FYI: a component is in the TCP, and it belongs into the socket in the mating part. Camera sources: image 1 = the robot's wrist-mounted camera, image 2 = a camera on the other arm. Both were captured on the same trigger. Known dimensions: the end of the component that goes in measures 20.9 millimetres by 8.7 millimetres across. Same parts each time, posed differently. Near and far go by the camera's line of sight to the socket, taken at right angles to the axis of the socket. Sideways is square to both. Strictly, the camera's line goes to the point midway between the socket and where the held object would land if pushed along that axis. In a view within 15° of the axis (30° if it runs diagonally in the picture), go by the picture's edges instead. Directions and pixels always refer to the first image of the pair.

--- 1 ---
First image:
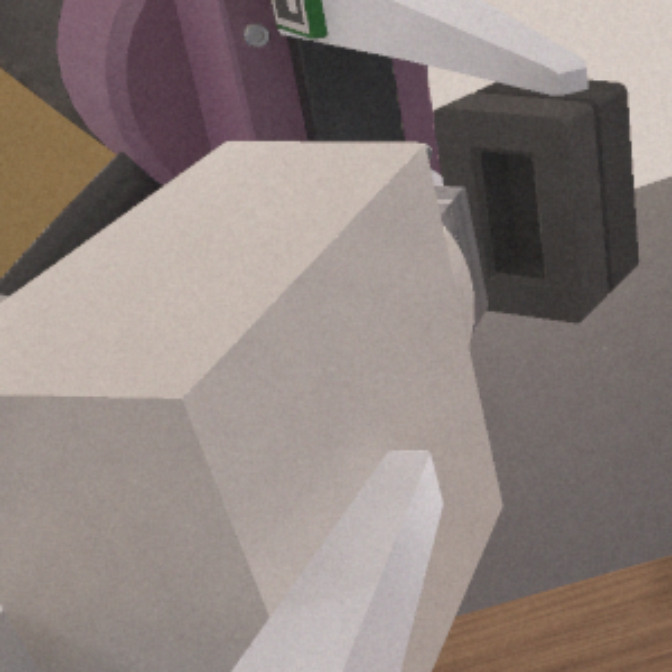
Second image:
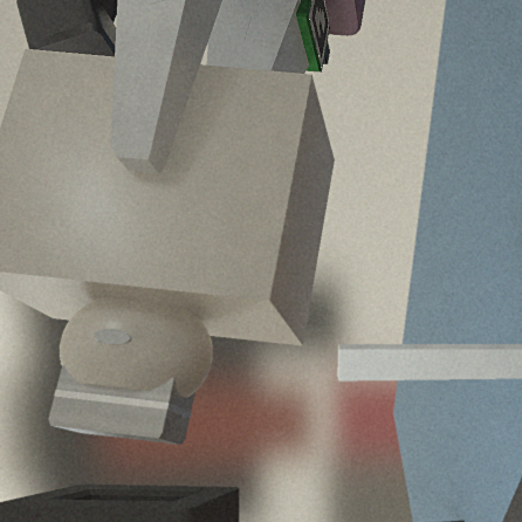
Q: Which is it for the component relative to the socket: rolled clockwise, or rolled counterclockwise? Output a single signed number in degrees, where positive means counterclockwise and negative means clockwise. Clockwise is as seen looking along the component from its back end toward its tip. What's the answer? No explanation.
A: 0
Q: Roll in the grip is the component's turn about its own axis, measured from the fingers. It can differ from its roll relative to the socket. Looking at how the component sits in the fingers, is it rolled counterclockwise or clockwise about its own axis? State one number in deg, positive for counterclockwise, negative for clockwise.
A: 0
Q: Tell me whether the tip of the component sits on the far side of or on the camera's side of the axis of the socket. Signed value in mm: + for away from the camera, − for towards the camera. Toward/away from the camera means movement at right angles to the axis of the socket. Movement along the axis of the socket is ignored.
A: 2.6
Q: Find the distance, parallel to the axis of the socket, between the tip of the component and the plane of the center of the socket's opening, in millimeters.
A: 11.7 mm

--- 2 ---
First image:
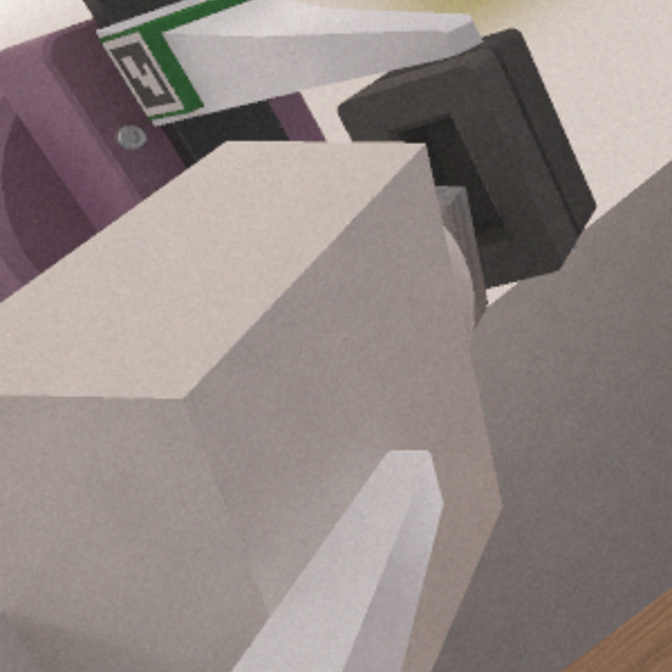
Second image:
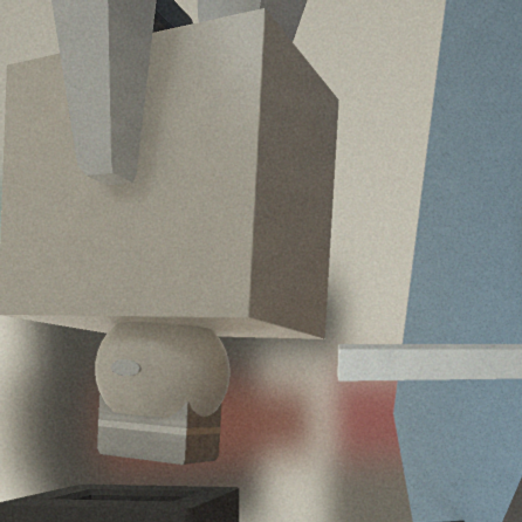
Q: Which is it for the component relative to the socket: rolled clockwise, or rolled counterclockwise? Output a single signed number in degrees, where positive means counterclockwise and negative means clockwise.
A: -17
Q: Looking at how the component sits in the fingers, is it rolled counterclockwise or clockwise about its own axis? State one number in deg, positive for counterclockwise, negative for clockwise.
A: 0
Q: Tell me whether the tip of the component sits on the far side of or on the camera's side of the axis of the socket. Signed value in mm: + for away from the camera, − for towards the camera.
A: 3.2
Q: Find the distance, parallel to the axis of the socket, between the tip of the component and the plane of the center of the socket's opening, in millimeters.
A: 7.4 mm
